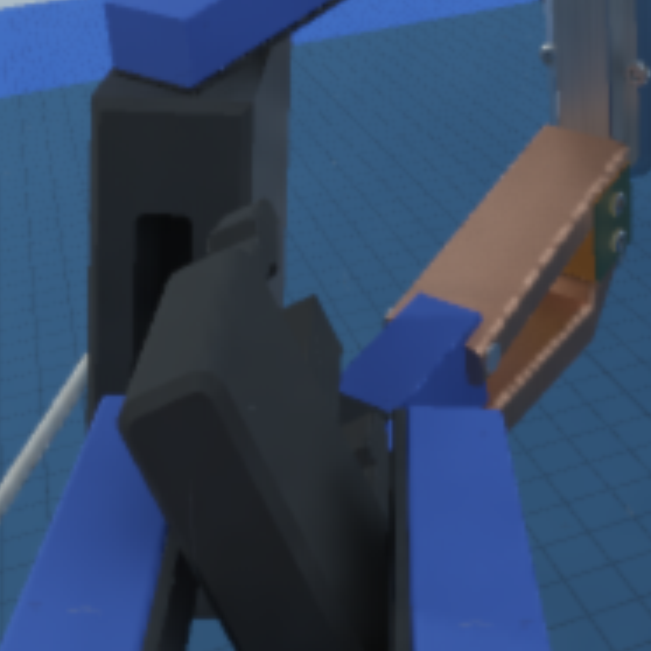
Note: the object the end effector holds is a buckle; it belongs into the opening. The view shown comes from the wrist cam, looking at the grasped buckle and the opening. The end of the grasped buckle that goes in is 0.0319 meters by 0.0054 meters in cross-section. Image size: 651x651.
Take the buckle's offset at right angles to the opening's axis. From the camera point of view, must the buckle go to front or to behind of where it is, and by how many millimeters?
To behind, 11.5 mm
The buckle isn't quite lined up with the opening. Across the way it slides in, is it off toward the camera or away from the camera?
toward
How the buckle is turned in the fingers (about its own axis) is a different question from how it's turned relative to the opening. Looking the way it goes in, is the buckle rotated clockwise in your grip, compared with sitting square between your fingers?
No
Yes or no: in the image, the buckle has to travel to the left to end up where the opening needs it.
Yes
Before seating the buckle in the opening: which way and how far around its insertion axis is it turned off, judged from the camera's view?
counterclockwise 27.9°
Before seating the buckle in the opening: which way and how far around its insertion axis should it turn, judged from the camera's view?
clockwise 27.9°
